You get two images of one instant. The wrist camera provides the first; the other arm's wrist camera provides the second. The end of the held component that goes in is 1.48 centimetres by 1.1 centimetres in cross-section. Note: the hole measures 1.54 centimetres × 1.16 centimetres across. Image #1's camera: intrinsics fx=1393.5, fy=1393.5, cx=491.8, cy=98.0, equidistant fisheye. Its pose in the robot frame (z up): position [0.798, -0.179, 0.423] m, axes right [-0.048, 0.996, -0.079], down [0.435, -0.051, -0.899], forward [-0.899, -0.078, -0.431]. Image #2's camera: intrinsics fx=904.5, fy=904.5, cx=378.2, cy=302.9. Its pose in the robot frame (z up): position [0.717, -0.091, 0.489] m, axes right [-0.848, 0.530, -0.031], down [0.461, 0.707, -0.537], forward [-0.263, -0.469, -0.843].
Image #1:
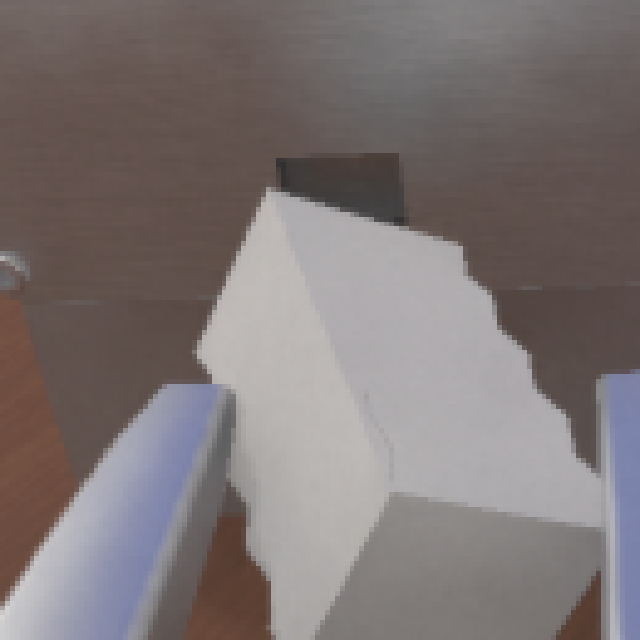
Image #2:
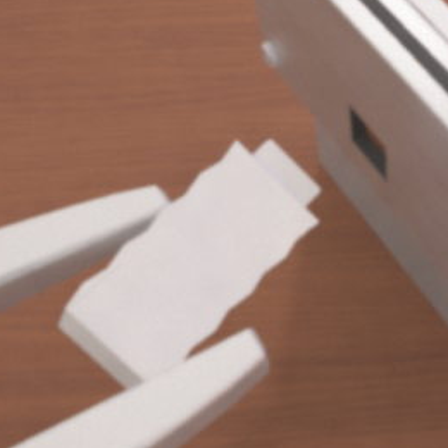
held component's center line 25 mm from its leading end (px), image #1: (367, 391)

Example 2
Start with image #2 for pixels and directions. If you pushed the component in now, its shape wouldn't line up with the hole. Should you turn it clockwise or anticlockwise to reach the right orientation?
Turn it anticlockwise.

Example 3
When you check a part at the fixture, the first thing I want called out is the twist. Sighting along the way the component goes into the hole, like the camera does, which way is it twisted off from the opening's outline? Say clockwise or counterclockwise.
clockwise

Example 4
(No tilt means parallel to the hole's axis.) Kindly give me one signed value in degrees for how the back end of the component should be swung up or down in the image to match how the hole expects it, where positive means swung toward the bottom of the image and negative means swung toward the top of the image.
-17°
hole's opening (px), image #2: (368, 143)
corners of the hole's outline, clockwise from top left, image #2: (348, 103), (386, 147), (387, 183), (351, 140)
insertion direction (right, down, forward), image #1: [0.05, -0.44, 0.90]
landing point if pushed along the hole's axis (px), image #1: (338, 175)
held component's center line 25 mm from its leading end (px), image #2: (209, 250)
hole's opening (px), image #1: (342, 196)

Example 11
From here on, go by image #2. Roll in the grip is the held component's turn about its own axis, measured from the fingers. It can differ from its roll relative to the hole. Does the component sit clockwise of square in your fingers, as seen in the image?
Yes

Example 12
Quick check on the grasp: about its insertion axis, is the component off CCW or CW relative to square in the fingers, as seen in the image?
CW
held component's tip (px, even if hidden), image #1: (312, 262)
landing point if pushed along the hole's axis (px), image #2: (367, 134)

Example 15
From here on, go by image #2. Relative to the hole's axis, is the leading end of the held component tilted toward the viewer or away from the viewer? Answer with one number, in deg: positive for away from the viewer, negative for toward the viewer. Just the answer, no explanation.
13

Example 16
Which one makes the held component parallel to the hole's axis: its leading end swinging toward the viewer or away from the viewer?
toward

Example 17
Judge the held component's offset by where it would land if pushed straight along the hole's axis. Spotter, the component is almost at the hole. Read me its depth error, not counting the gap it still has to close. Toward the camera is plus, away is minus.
+2.2 mm

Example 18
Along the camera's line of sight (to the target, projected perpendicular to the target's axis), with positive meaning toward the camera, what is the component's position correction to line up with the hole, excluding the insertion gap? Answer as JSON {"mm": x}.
{"mm": -2.2}
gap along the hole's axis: 19.8 mm
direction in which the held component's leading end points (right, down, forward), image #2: [0.60, -0.69, 0.40]
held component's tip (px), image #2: (288, 172)
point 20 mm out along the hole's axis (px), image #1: (316, 285)

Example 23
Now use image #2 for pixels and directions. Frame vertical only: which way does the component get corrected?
Toward the bottom

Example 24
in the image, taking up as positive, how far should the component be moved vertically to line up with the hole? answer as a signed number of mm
-1.9 mm
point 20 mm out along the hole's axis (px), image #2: (289, 182)

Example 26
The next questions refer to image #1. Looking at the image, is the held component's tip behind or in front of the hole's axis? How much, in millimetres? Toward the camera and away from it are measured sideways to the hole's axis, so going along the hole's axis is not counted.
2.7 mm in front

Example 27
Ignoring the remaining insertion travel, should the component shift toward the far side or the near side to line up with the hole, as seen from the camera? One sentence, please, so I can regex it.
It should shift toward the far side.

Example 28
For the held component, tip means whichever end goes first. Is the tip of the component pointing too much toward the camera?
No

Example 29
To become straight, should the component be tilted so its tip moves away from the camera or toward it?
It should be tilted so its tip moves toward the camera.
